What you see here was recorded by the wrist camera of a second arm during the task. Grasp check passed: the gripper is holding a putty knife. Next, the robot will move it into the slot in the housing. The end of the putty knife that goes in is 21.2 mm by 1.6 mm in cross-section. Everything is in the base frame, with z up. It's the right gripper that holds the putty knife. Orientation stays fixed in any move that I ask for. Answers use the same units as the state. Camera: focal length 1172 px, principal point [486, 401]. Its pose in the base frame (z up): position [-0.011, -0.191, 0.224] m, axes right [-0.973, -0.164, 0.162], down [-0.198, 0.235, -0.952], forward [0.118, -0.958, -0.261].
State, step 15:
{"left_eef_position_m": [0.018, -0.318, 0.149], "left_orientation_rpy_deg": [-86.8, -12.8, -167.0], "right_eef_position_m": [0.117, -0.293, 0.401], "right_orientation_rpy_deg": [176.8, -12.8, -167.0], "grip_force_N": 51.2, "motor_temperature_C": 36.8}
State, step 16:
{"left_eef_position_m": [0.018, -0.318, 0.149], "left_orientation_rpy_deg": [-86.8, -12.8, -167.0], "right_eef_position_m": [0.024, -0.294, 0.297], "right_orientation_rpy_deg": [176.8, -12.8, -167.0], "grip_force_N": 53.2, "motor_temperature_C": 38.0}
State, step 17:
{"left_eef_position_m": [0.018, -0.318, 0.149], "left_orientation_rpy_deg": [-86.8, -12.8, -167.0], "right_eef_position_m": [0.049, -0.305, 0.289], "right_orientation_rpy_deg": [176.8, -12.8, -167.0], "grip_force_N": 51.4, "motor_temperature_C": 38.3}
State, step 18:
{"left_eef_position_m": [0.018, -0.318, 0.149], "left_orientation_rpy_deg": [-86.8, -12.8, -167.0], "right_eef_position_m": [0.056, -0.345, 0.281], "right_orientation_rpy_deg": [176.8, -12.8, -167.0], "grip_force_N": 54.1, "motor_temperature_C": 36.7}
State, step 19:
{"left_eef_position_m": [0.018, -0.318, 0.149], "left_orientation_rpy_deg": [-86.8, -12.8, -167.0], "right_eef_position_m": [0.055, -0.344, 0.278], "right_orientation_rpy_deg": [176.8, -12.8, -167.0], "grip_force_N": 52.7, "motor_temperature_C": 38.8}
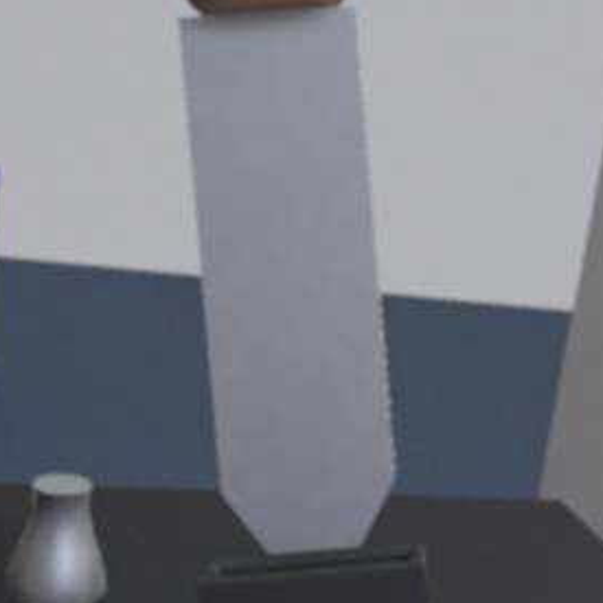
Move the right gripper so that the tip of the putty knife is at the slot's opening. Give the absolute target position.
[0.054, -0.341, 0.278]

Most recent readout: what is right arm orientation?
[176.8, -12.8, -167.0]

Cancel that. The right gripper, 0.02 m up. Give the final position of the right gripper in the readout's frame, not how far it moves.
[0.055, -0.344, 0.298]
